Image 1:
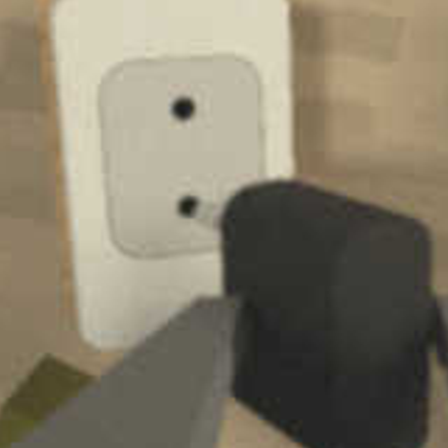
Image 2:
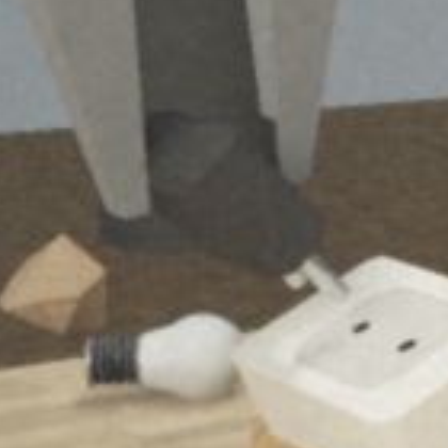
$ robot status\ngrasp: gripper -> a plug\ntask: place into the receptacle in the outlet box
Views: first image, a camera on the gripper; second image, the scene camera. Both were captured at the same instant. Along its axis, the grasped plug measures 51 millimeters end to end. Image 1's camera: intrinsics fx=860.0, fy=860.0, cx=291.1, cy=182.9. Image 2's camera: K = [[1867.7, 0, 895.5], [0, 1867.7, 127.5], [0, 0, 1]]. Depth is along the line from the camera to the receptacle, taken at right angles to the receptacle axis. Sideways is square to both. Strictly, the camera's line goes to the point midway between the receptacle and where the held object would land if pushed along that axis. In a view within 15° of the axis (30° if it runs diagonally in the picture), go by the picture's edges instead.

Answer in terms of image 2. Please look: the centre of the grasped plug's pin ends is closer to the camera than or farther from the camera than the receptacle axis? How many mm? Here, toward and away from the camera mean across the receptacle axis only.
Farther, 16.0 mm
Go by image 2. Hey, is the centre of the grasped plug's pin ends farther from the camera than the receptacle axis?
Yes
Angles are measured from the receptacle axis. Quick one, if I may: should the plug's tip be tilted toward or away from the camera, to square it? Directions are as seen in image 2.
Toward
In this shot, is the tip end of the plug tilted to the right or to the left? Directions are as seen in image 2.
It's tilted to the right.
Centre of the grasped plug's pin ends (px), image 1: [206, 261]
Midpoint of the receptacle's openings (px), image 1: [186, 158]
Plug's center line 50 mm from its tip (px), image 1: [393, 356]
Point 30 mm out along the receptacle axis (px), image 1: [220, 199]
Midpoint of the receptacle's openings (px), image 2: [384, 336]
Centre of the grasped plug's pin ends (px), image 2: [322, 288]
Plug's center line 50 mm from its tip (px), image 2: [166, 145]
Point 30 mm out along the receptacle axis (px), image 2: [331, 221]
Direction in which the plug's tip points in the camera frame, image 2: [0.46, 0.65, 0.61]
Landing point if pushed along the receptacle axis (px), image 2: [338, 322]
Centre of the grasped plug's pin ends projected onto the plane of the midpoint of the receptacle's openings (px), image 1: [196, 246]
